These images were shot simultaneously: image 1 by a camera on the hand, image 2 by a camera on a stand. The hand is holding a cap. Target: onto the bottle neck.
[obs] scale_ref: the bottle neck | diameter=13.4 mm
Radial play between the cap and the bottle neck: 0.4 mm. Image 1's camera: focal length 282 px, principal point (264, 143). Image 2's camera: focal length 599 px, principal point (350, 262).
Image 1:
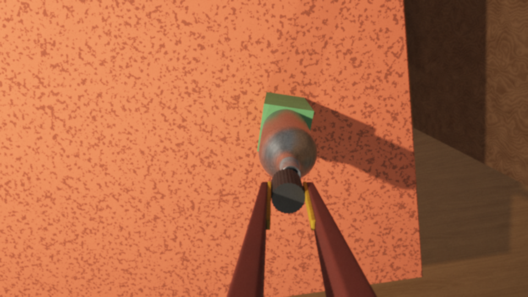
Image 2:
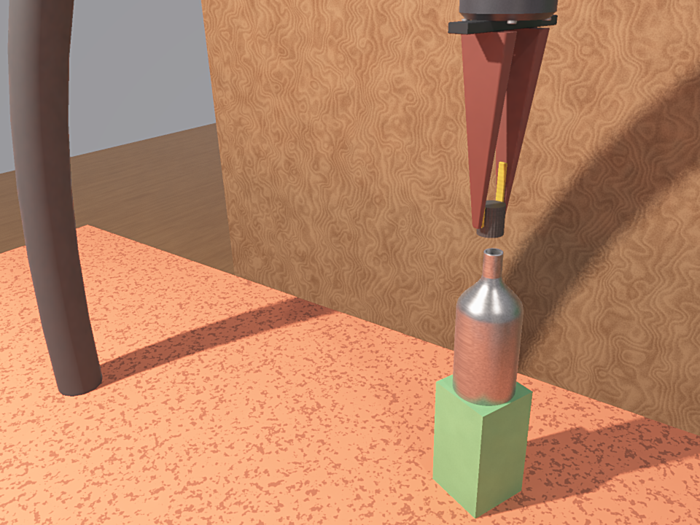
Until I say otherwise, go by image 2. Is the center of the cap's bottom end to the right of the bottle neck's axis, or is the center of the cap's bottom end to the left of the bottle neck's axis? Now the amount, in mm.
3 mm left

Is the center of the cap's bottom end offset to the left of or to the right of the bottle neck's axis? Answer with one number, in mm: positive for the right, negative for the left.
-3

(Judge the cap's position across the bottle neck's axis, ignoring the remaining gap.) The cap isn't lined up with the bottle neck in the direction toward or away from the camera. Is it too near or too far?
Too near

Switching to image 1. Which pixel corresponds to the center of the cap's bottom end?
(286, 182)

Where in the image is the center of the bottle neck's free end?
(290, 175)

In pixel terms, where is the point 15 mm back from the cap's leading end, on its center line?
(287, 193)

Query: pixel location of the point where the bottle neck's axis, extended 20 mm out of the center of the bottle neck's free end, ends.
(292, 189)

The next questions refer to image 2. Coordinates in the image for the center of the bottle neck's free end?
(493, 251)

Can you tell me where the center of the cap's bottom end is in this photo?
(490, 233)

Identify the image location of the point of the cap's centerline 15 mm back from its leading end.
(491, 212)

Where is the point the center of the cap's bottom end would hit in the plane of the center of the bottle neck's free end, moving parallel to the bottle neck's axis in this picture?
(488, 252)

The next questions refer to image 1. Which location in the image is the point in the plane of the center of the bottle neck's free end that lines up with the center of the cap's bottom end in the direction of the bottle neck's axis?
(285, 173)

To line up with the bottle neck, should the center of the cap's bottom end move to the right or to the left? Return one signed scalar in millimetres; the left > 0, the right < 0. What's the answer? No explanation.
-4

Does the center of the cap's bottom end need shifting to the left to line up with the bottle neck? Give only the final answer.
No
